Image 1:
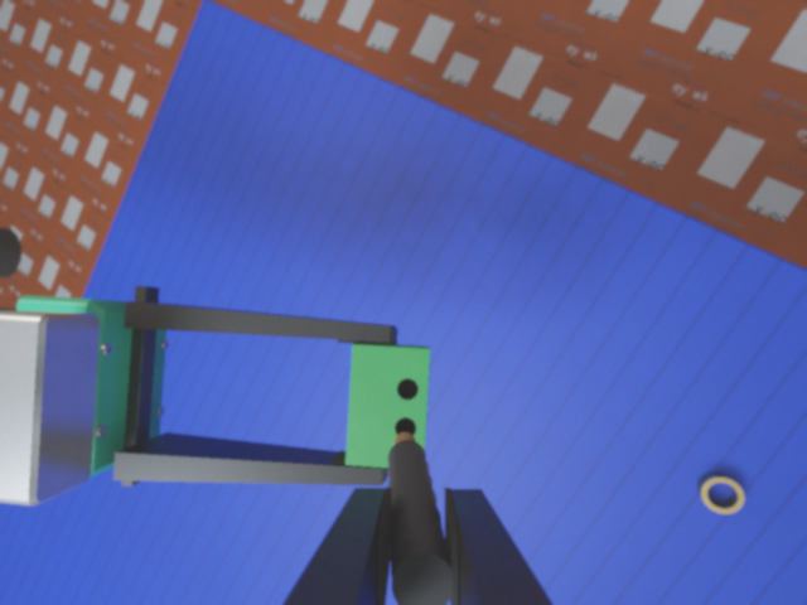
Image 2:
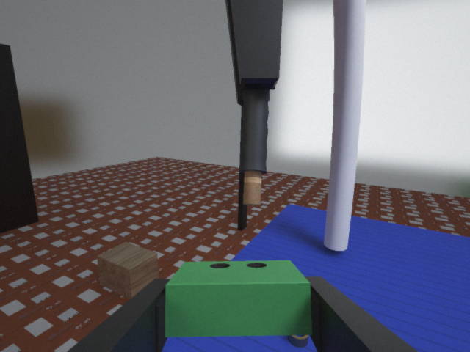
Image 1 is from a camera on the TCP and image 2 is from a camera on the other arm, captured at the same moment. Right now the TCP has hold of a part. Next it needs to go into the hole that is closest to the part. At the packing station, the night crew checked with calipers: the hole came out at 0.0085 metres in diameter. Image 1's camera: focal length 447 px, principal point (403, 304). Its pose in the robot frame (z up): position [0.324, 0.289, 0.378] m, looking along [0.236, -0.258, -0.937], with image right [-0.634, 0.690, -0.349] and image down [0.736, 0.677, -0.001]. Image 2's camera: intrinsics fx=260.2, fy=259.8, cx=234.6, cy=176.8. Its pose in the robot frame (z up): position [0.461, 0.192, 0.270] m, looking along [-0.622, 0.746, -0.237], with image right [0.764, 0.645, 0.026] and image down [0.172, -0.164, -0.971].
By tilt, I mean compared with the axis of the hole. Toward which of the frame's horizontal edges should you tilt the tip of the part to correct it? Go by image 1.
Toward the bottom edge

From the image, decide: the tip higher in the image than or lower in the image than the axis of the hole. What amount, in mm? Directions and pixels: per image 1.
higher, 1.4 mm

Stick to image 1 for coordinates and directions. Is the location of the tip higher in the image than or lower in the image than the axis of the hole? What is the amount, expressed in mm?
higher, 1.4 mm

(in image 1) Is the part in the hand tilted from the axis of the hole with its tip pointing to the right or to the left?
left

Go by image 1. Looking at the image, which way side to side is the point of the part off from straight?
Left
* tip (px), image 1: (405, 442)
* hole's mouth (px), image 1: (405, 428)
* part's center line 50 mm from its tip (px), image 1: (414, 515)
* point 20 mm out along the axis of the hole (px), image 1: (404, 441)
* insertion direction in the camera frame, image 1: [0.03, 0.03, 1.00]
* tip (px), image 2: (251, 204)
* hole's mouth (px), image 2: (256, 265)
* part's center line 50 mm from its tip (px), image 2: (256, 99)
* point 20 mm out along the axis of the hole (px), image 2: (255, 218)
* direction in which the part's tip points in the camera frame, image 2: [-0.05, 0.99, -0.16]
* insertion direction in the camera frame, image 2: [0.02, 1.00, -0.08]
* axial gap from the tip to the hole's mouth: 26.2 mm
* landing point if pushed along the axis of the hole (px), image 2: (253, 264)
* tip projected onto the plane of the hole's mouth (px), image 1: (406, 424)
